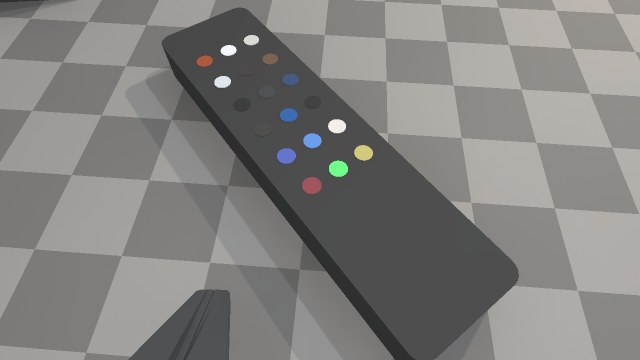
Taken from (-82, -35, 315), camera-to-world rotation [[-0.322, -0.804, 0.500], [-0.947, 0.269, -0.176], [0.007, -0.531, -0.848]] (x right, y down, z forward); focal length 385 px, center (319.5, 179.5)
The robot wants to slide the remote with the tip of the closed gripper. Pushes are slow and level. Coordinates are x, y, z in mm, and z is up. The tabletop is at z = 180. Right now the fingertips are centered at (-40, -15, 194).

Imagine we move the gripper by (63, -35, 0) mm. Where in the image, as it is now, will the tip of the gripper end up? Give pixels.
(272, 120)

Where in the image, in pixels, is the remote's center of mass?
(306, 148)

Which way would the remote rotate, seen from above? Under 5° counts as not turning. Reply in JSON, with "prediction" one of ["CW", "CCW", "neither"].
{"prediction": "CW"}

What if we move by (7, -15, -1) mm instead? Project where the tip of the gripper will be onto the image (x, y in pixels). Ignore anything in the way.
(257, 259)

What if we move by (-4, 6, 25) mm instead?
(172, 287)
